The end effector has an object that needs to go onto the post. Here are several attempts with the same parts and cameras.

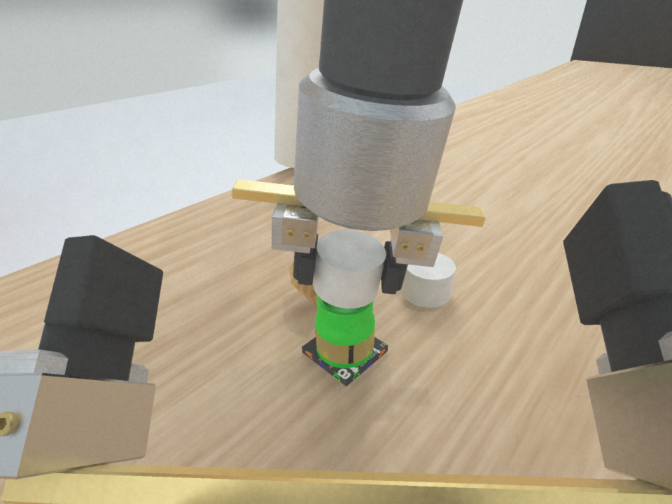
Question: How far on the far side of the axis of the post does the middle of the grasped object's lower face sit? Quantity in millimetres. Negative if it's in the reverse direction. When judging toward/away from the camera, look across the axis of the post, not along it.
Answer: -2.5
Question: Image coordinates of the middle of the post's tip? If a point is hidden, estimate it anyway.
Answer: (345,297)
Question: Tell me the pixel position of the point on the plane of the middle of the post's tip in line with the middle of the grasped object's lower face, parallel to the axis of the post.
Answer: (345,299)
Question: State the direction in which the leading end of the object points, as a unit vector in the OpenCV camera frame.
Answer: [-0.11, 0.80, 0.59]

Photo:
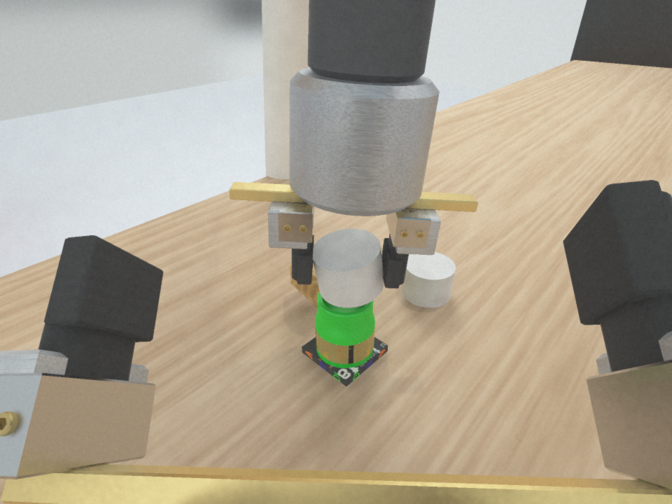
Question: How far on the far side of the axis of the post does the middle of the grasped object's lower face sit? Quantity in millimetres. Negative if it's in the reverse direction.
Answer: -1.6
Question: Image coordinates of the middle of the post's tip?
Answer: (345,297)
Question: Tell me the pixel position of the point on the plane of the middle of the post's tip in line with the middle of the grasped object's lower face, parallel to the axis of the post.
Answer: (351,298)
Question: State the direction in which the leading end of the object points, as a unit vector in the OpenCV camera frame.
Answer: [0.14, 0.78, 0.61]

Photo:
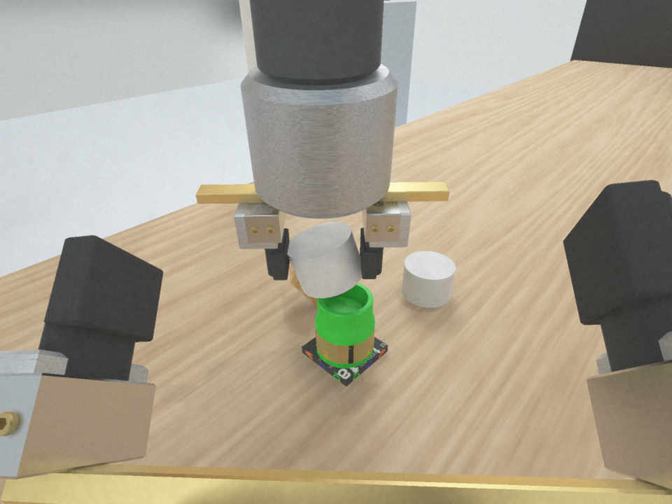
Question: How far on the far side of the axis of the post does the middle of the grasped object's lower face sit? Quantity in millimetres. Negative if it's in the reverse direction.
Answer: +0.6
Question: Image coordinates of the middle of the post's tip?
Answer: (345,297)
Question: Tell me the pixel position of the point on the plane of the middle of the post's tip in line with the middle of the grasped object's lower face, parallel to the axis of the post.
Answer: (333,296)
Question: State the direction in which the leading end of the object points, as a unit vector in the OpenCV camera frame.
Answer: [0.30, 0.82, 0.48]

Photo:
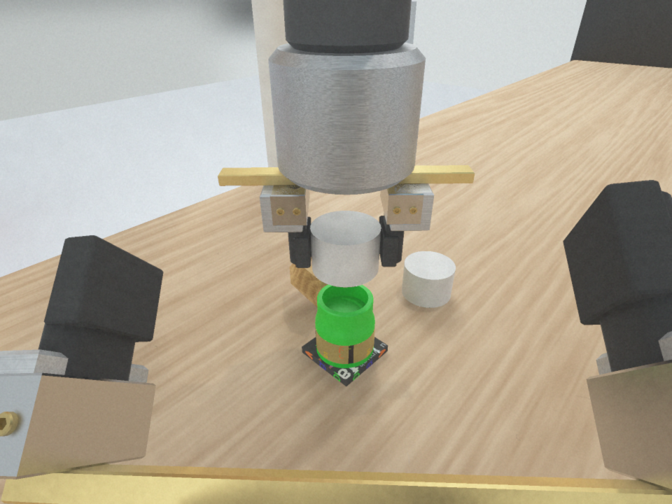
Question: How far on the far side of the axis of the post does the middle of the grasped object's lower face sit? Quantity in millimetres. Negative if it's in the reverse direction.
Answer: 0.0
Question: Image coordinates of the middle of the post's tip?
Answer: (345,297)
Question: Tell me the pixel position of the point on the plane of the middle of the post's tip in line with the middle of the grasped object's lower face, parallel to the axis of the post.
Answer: (345,297)
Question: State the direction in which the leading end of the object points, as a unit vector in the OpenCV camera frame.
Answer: [0.01, 0.84, 0.54]

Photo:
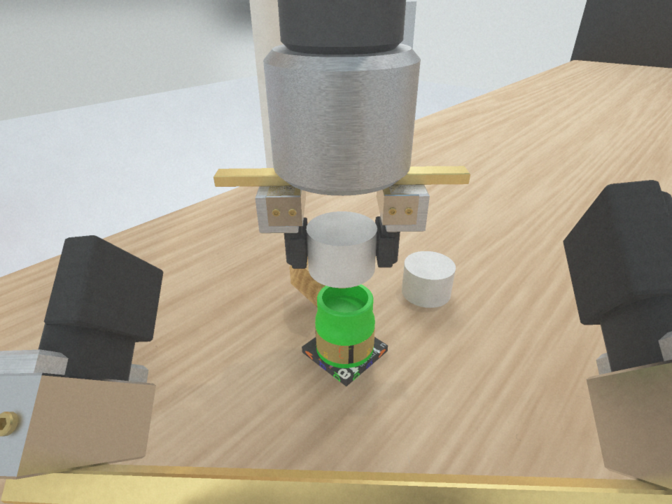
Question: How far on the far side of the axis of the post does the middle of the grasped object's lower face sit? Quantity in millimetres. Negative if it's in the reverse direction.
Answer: -0.2
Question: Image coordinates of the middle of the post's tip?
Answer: (345,297)
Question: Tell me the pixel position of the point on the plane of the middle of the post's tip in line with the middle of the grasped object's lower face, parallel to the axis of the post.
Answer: (341,297)
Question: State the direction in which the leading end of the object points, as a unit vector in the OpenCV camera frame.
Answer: [0.01, 0.84, 0.54]

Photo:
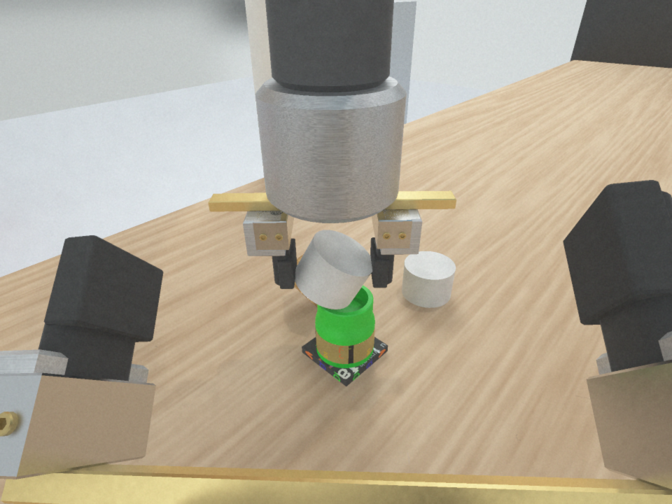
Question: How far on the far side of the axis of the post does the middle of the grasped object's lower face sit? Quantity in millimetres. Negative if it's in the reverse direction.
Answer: 0.0
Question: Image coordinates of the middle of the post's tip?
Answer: (345,297)
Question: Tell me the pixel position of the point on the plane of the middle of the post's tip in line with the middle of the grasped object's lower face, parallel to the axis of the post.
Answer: (323,297)
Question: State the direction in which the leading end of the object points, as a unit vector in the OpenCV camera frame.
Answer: [-0.45, 0.73, 0.51]

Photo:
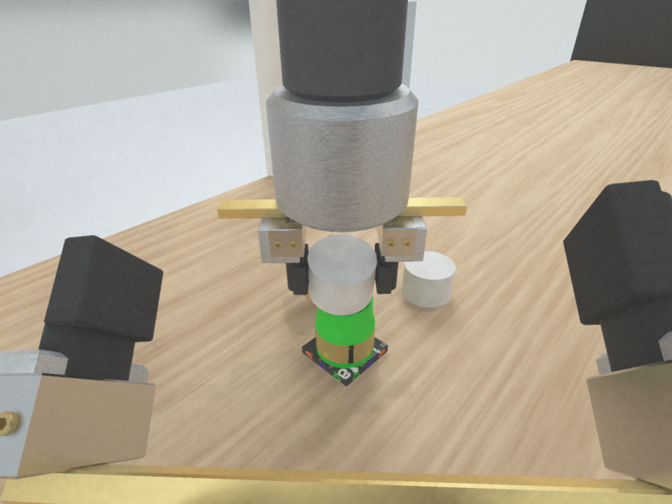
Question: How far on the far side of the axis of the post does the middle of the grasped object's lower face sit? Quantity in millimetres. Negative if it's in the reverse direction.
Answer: -0.6
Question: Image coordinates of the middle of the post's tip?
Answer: (345,297)
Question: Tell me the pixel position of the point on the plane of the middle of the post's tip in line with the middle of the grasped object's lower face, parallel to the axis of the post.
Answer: (340,297)
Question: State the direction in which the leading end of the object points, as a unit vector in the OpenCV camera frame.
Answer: [-0.02, 0.70, 0.71]

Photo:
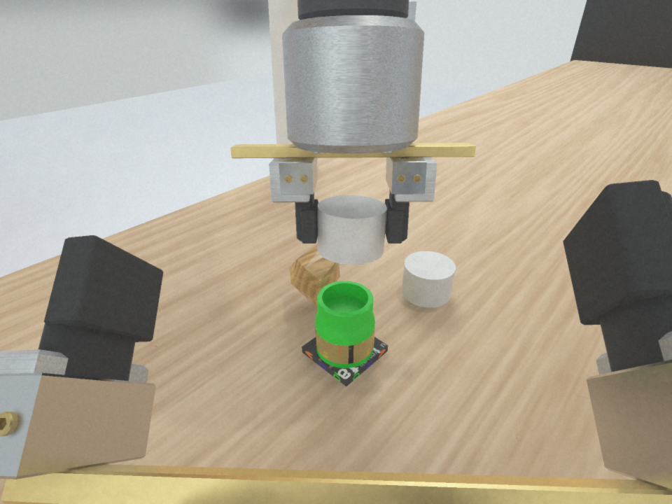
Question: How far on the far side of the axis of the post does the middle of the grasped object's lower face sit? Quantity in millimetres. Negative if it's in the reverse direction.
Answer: +6.9
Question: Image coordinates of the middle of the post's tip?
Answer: (345,297)
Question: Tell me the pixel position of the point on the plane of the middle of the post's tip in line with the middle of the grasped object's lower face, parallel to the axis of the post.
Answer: (350,290)
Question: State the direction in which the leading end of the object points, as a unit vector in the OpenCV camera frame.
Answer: [-0.02, 0.90, 0.44]
